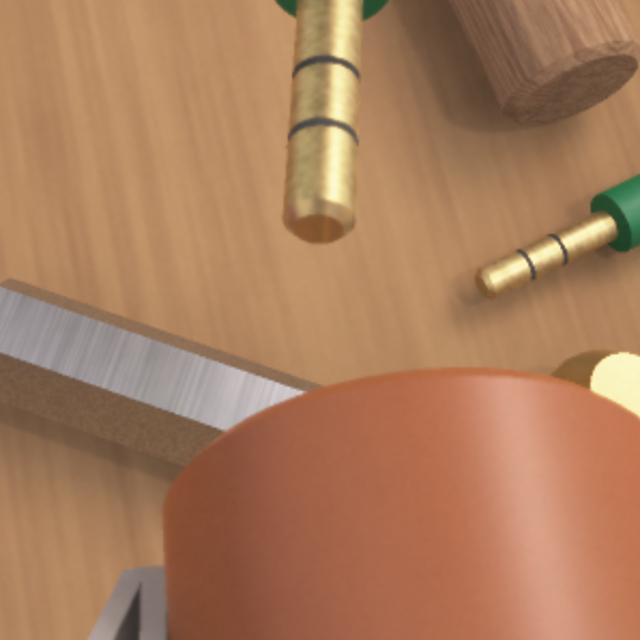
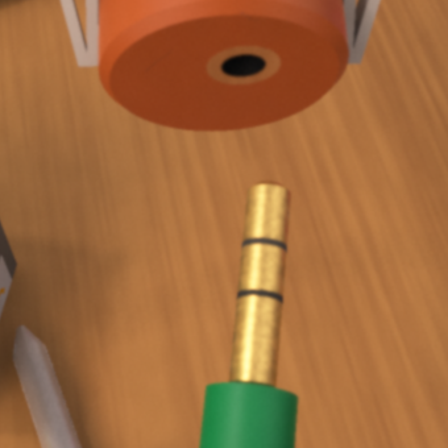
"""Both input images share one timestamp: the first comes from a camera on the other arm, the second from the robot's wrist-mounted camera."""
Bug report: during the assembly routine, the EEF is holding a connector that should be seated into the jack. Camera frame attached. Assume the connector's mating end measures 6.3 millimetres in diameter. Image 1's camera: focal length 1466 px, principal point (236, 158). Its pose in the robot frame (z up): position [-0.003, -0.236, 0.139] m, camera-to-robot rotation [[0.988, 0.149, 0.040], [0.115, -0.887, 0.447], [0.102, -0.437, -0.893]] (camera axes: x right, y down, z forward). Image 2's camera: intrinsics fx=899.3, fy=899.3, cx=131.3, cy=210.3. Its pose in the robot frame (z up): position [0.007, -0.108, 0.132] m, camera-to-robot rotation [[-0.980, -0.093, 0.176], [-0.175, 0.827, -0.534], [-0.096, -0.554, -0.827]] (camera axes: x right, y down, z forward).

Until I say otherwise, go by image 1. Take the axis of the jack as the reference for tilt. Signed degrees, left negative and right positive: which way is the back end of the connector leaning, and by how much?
+8.6°
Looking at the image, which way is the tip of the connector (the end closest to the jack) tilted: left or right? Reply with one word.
left
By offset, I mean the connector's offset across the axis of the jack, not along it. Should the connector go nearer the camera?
No
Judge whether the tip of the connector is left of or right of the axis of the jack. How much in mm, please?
2.1 mm left
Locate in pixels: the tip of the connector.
(318, 229)
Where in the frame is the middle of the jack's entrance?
(377, 459)
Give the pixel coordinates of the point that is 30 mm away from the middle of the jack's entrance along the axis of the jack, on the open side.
(332, 158)
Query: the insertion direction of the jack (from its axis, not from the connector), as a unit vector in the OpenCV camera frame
[0.08, 0.79, -0.61]
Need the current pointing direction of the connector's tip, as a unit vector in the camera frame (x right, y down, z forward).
[-0.08, 0.78, -0.62]
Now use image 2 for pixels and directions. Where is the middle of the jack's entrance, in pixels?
(243, 65)
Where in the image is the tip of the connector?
(269, 187)
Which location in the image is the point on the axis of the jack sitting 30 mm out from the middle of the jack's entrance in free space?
(256, 247)
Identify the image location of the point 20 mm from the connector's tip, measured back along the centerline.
(257, 320)
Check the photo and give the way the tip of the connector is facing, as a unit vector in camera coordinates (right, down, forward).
[0.14, -0.92, 0.36]
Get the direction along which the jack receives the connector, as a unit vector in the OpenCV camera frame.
[-0.02, -0.93, 0.37]
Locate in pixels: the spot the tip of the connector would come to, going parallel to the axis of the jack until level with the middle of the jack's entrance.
(259, 60)
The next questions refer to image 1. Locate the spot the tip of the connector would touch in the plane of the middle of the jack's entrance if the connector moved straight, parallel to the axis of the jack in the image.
(348, 453)
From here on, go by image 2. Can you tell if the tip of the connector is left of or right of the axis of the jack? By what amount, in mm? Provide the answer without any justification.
2.5 mm right
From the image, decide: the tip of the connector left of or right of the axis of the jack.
right
